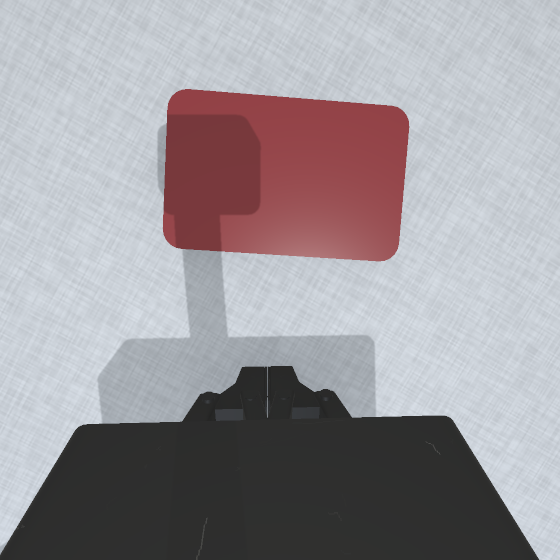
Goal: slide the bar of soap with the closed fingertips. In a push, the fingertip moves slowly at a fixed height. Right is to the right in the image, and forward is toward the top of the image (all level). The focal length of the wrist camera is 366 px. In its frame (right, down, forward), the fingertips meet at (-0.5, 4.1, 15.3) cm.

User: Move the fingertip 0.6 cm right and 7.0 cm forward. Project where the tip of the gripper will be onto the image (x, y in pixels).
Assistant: (282, 207)

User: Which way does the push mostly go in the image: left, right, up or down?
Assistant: up

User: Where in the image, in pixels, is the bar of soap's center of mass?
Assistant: (284, 184)

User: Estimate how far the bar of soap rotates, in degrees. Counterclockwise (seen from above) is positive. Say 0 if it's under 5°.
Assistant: 0

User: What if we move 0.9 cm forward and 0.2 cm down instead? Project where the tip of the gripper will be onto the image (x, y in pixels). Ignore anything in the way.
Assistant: (267, 356)

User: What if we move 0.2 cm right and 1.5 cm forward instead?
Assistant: (271, 343)

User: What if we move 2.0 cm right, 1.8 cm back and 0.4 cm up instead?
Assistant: (314, 423)
